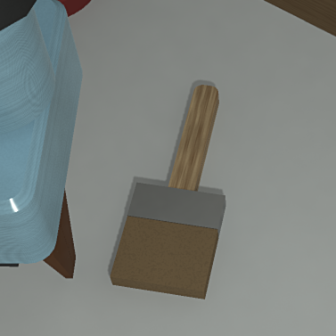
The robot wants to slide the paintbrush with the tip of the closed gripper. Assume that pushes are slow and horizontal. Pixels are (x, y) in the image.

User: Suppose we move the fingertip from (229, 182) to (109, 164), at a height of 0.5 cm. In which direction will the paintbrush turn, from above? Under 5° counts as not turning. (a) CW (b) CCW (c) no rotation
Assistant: b

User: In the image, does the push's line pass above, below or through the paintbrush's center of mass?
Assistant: Above it

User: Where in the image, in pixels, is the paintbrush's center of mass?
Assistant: (178, 205)

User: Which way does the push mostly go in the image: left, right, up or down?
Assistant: left
